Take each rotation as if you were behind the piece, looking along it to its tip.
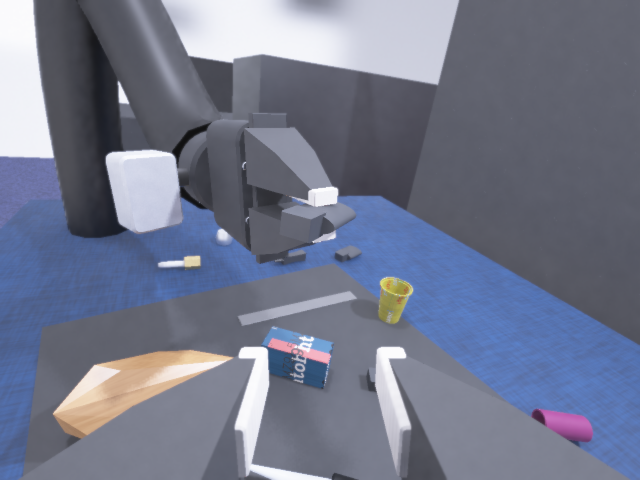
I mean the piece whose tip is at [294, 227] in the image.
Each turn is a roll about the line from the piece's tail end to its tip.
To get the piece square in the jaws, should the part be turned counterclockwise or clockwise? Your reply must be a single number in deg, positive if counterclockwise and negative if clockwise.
-5
